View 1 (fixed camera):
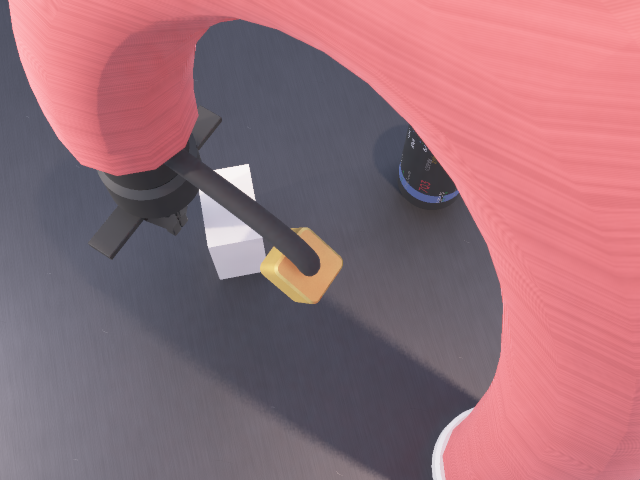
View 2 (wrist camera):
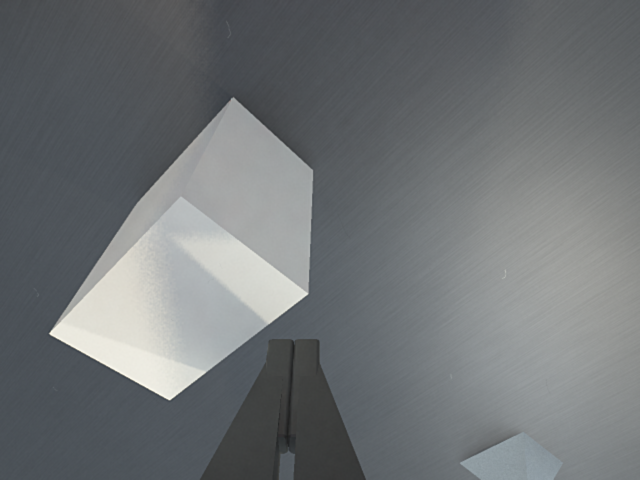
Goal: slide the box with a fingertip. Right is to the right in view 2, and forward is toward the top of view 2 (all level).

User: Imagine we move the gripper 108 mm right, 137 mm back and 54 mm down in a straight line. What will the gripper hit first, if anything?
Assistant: Nothing
